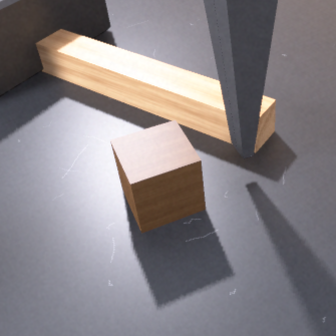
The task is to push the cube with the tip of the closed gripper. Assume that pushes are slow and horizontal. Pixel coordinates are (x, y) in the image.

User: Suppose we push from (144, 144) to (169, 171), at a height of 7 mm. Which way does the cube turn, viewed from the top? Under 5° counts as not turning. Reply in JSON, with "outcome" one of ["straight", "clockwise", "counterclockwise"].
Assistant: {"outcome": "clockwise"}
